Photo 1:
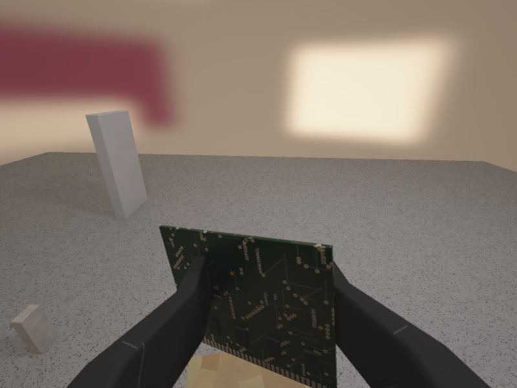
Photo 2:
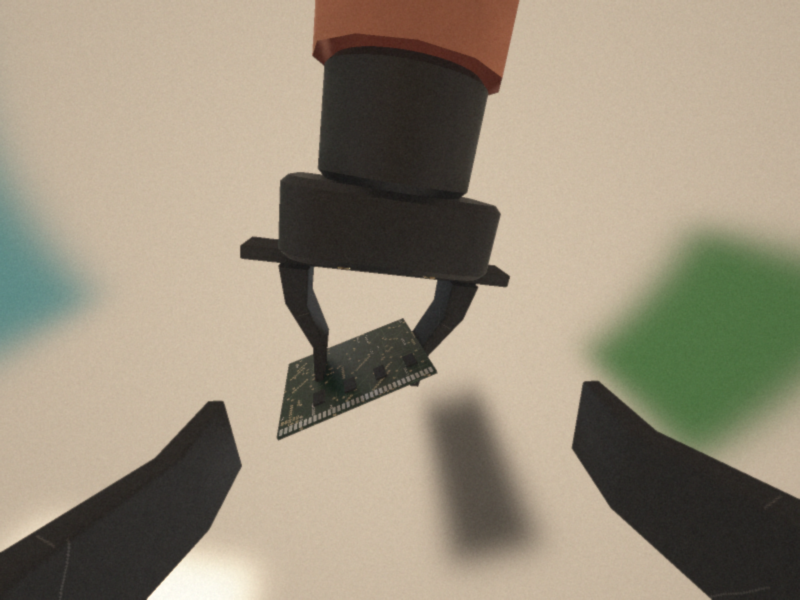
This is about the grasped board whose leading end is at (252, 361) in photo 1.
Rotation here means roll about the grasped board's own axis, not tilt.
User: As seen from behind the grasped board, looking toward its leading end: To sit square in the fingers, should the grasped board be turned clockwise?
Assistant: No
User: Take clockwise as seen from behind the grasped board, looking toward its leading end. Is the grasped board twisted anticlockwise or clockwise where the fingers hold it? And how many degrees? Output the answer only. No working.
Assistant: Clockwise, 27°
